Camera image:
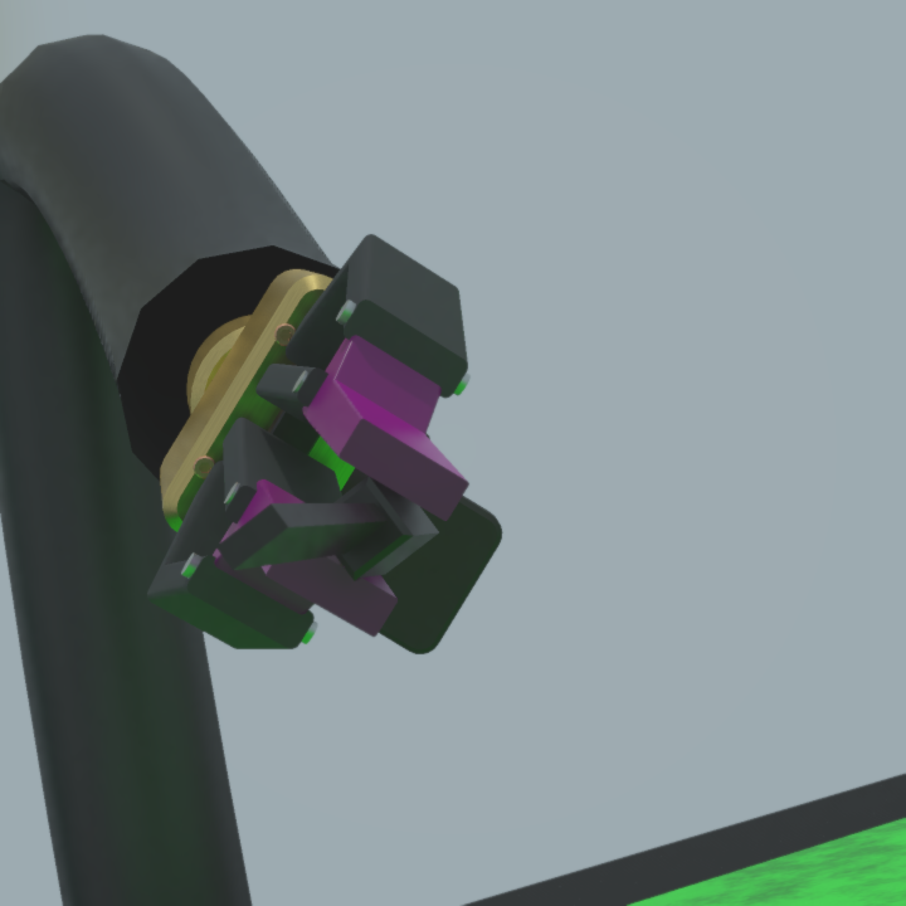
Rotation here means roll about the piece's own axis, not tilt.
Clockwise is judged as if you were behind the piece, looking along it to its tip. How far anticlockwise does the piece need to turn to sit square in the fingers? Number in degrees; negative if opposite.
-21.1
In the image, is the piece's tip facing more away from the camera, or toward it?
Toward
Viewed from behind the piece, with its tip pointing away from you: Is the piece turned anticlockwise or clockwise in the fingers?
Anticlockwise
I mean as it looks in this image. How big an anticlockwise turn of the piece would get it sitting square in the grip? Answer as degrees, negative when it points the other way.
21.1
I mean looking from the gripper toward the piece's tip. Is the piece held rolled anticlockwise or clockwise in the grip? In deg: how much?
21.1° anticlockwise
